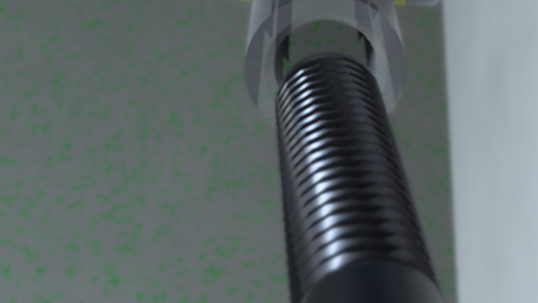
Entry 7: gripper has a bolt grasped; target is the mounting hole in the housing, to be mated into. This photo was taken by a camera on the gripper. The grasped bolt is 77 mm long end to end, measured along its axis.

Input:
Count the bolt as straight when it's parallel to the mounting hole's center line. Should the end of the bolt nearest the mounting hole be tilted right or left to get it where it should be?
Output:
right
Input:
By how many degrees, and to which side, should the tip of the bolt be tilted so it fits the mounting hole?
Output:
4° to the right
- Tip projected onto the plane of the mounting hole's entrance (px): (326, 71)
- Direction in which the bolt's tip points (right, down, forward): [-0.16, -0.39, 0.91]
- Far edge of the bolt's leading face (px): (329, 144)
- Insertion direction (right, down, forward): [-0.10, -0.39, 0.91]
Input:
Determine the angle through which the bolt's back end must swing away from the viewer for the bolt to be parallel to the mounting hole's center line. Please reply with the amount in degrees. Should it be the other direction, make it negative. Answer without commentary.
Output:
0
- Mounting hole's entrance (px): (326, 71)
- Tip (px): (327, 99)
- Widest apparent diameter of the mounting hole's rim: 104 px
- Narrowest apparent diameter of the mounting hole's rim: 94 px
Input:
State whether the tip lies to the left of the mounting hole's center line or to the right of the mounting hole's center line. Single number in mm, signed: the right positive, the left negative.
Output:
0.0
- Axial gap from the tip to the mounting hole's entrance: 7.6 mm
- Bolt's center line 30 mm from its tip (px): (356, 248)
